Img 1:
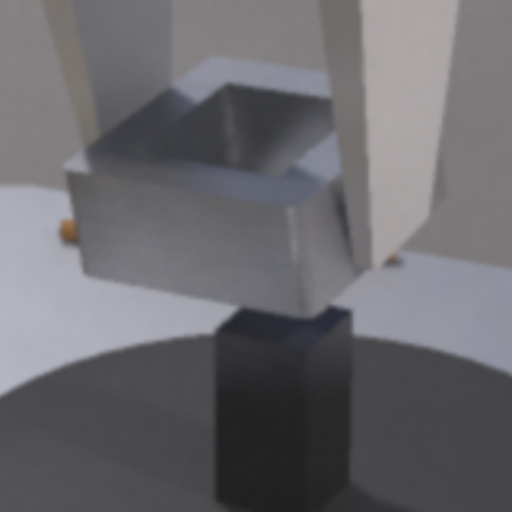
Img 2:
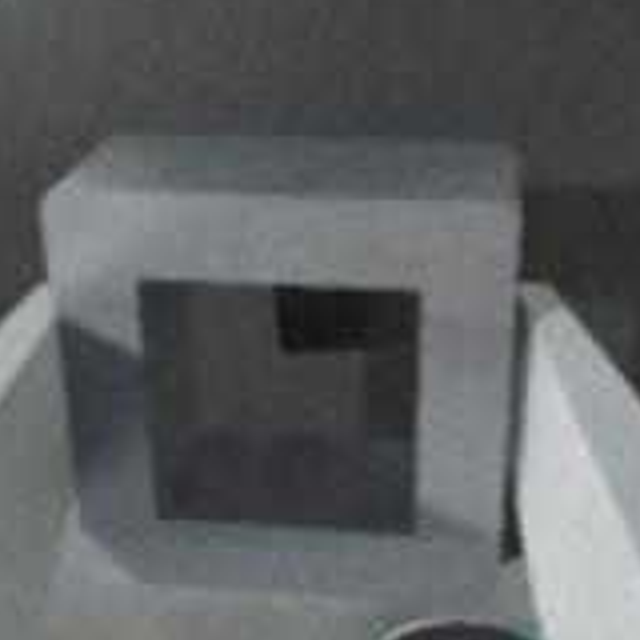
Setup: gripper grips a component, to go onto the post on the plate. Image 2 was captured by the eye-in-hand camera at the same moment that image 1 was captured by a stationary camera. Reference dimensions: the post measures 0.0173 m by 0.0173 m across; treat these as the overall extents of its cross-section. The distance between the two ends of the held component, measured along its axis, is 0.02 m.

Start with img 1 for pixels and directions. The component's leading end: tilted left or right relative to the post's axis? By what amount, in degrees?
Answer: Right, 7°

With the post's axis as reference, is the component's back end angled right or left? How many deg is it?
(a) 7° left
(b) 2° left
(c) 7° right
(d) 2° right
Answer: a

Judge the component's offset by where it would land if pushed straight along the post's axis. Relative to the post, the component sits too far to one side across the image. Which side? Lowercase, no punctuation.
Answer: left

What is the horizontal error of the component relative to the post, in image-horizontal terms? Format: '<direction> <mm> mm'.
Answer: left 3 mm

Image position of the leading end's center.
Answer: [266, 235]

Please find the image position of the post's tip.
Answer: [284, 319]

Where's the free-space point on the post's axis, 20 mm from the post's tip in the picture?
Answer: [285, 210]

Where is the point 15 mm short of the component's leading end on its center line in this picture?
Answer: [255, 153]

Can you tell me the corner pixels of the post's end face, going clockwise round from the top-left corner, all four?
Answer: [214, 329], [262, 288], [353, 310], [307, 352]

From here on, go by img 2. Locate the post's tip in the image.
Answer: [341, 286]

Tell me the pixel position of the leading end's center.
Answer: [309, 330]

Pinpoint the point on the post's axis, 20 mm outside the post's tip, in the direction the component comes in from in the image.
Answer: [335, 339]

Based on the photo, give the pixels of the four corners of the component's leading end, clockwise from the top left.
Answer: [101, 132], [519, 143], [497, 509], [134, 486]

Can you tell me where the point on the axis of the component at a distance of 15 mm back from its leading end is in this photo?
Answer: [288, 390]

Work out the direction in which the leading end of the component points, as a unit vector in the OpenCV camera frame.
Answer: [0.13, -0.43, 0.89]

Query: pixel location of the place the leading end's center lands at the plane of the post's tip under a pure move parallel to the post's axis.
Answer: [316, 291]

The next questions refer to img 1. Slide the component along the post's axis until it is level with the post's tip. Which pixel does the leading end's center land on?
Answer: [266, 316]

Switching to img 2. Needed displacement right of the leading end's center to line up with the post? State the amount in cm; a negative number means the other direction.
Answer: +0.3
